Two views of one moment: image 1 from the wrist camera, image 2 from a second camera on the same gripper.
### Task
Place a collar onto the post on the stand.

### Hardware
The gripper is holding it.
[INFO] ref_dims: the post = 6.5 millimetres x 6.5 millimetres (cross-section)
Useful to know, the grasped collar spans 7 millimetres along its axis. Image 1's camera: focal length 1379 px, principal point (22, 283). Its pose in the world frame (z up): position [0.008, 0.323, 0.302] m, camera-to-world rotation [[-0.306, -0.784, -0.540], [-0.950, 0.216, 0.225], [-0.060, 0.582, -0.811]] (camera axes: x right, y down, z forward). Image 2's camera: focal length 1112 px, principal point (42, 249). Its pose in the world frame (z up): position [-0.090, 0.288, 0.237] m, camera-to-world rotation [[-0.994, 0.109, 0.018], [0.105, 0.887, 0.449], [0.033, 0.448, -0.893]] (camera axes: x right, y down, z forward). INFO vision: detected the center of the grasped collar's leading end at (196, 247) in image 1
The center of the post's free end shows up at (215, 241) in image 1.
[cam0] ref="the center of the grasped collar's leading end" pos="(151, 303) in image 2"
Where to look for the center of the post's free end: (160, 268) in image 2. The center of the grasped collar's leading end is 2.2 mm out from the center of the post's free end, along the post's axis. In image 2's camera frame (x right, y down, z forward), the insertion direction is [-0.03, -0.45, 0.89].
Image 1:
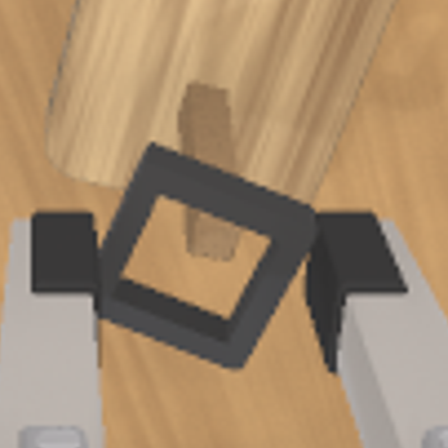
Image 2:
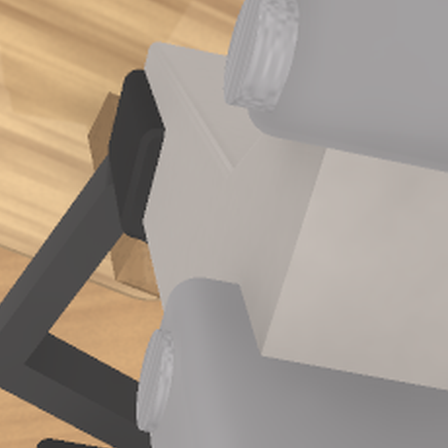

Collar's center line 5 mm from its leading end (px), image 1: (195, 264)
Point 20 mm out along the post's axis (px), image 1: (224, 329)
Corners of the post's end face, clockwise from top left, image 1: (202, 222), (239, 230), (228, 260), (191, 252)
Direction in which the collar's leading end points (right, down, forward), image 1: [0.15, -0.50, 0.85]
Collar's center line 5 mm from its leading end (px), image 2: (152, 332)
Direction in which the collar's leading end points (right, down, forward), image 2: [0.08, -0.51, 0.86]
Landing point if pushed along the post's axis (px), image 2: (149, 292)
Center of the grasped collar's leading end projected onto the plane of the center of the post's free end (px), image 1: (196, 238)
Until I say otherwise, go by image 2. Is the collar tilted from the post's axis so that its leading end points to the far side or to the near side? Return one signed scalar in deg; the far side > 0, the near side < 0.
-2
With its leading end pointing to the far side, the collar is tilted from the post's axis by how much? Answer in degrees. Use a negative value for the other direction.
-2
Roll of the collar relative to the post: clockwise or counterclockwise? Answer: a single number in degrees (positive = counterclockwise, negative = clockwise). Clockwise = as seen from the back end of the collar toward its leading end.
-7
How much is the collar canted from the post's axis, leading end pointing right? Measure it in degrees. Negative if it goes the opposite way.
+7
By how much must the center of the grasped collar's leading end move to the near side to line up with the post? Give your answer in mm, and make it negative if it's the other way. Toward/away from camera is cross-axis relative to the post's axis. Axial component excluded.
+2
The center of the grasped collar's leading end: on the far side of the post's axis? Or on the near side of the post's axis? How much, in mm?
2 mm to the far side
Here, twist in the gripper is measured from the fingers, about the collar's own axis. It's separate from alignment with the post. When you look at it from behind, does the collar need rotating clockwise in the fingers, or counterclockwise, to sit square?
counterclockwise
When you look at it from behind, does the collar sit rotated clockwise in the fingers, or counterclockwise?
clockwise
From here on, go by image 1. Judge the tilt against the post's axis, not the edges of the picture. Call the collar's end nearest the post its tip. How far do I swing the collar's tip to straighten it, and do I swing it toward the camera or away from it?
6°, toward the camera
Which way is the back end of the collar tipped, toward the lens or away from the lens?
Toward the lens
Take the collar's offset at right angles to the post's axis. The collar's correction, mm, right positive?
3 mm
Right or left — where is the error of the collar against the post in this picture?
Left
